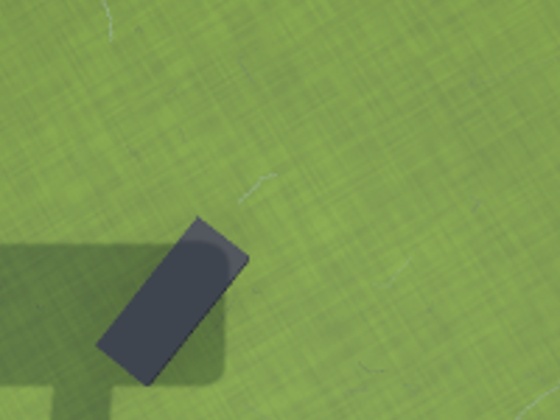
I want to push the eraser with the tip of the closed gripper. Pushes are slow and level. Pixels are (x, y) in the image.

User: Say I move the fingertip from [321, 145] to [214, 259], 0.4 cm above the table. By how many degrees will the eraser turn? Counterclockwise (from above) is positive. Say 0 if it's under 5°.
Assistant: 0
